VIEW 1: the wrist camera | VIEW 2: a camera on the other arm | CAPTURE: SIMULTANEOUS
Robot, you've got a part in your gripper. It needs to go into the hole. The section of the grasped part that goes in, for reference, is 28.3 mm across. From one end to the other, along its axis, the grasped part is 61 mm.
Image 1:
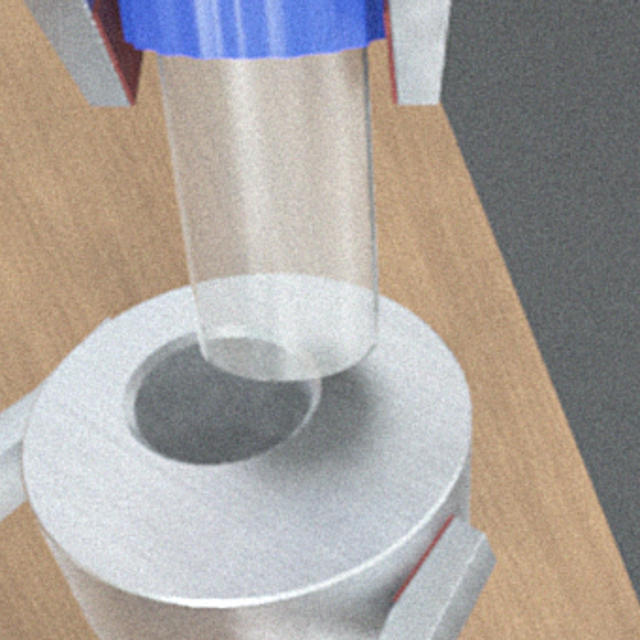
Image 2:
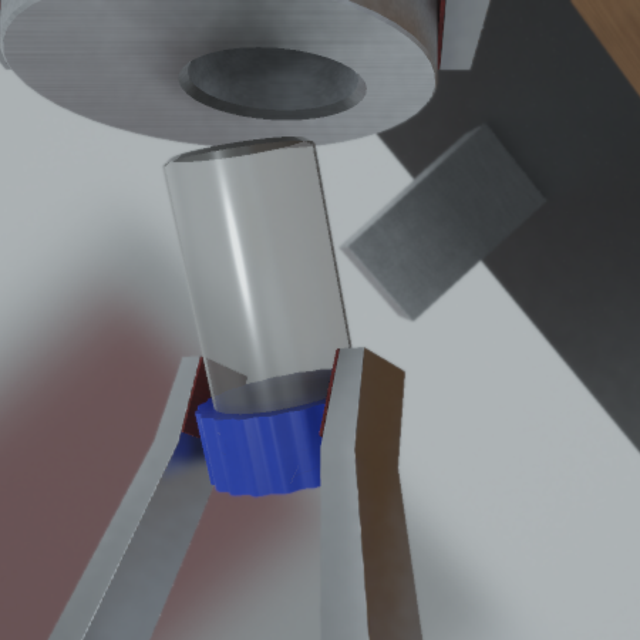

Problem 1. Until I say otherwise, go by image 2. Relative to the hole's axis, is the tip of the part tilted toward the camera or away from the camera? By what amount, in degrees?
Toward, 12°

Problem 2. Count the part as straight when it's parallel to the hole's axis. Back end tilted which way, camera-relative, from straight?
Away from the camera.

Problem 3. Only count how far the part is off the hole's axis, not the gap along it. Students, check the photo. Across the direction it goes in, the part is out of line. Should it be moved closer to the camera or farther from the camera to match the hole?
Closer

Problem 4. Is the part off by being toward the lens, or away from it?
Away from the lens, 10.7 mm.
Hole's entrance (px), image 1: [222, 390]
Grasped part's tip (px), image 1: [292, 342]
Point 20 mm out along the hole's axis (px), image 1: [199, 296]
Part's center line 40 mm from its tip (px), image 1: [266, 81]
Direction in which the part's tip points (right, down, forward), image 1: [0.00, 0.84, 0.54]
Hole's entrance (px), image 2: [274, 88]
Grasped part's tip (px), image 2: [238, 149]
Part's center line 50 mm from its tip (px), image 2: [290, 408]
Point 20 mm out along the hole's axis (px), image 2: [273, 202]
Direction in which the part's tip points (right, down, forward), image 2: [-0.17, -0.97, -0.17]
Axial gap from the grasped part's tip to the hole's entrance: 7.9 mm
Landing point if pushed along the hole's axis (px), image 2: [239, 108]
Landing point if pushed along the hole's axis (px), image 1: [297, 377]

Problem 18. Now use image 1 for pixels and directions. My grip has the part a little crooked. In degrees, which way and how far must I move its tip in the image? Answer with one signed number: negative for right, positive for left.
-4°

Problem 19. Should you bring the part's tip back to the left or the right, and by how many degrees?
The right, 4°
